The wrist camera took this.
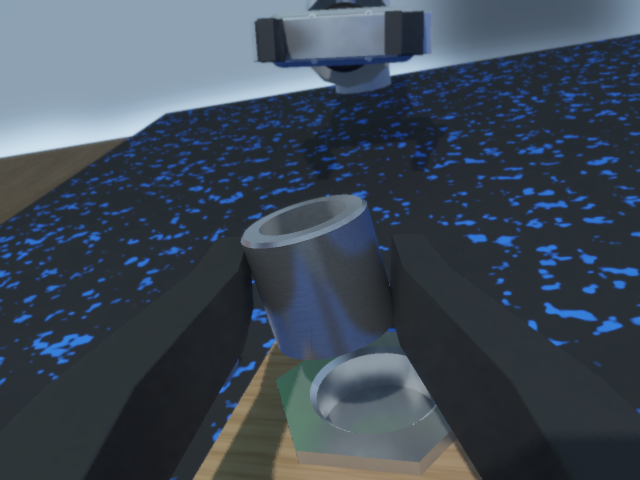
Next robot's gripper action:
Swing the held insert's tail end 7 degrees right and 5 degrees closer to the camera, pivoting on its lower end. Shift the held insert 7 mm right and 2 mm farther from the camera. Then slide it straight in.
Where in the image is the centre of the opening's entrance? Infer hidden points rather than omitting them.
(376, 385)
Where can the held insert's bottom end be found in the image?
(336, 324)
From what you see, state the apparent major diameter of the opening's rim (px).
124
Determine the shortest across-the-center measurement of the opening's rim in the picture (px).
79
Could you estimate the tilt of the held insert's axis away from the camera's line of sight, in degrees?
64
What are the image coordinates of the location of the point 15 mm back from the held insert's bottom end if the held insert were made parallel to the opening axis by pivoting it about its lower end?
(326, 269)
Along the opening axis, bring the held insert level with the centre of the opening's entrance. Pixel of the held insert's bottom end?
(348, 394)
